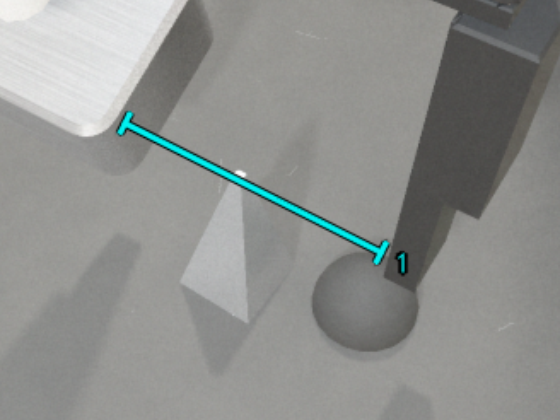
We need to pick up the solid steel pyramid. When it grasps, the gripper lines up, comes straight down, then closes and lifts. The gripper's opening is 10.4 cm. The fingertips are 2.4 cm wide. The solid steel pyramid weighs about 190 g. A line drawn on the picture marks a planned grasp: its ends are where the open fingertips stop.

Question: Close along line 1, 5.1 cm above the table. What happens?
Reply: It's held firmly, and lifts cleanly.
